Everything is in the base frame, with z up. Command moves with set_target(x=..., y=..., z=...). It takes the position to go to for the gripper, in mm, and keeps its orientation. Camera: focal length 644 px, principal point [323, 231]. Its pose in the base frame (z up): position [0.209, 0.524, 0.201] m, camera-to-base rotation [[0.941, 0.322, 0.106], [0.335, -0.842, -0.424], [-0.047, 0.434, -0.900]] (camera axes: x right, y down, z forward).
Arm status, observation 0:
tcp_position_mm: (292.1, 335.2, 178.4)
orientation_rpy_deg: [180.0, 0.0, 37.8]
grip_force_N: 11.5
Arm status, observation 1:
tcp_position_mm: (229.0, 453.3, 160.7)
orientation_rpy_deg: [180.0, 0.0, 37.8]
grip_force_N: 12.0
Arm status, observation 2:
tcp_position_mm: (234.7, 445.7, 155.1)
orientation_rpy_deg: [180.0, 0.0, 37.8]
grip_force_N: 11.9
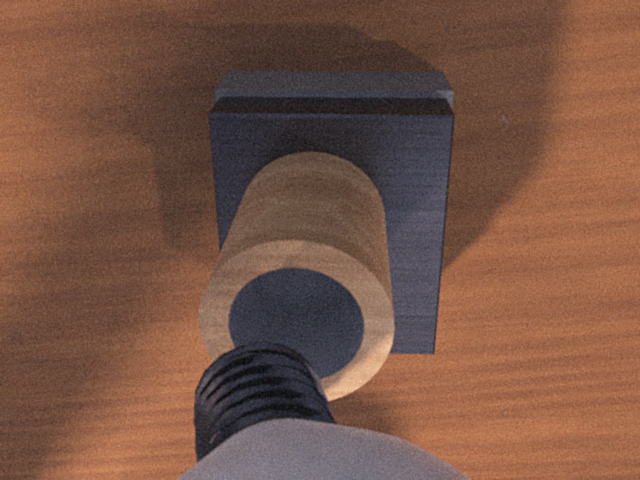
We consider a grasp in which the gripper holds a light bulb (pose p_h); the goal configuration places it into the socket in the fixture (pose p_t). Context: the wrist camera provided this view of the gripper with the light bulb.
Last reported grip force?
11.9 N
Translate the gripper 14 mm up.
set_target(x=234.7, y=445.7, z=169.1)
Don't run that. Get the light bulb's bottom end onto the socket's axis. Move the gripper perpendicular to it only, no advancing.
set_target(x=237.5, y=460.7, z=155.1)
